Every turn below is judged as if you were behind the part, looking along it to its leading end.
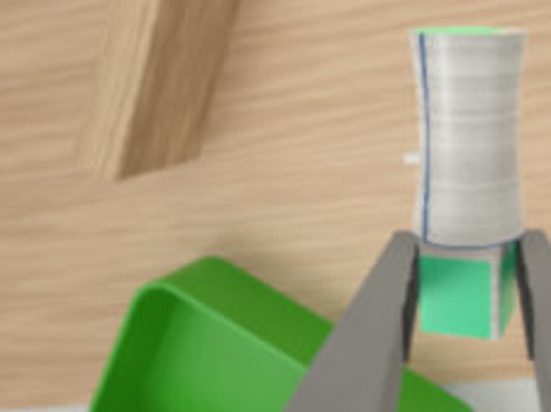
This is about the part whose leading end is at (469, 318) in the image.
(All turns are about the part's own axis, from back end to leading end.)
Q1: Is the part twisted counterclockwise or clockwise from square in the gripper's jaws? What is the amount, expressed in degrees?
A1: Clockwise, 15.3°
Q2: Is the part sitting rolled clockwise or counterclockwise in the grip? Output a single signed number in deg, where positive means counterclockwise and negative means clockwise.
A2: -15.3
